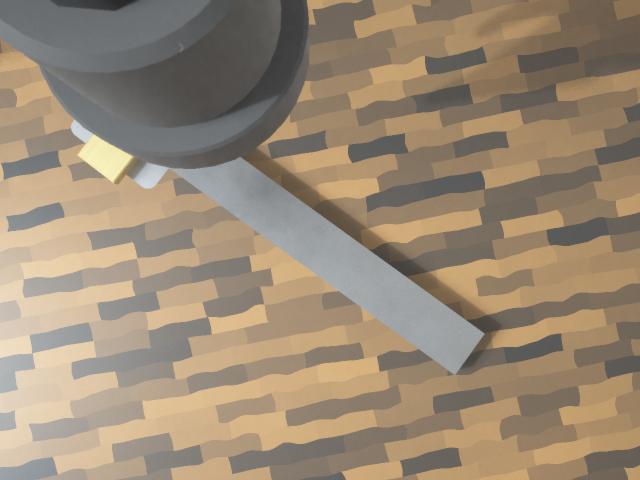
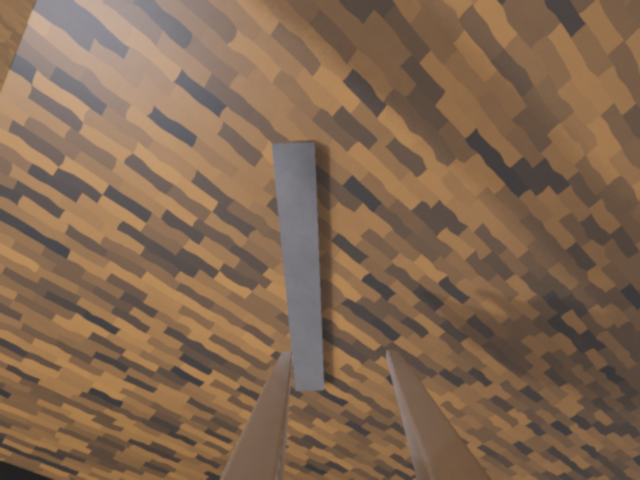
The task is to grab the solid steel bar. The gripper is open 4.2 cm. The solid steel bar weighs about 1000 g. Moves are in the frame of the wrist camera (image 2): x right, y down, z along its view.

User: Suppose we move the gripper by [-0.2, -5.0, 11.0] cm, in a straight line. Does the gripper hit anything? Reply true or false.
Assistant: false
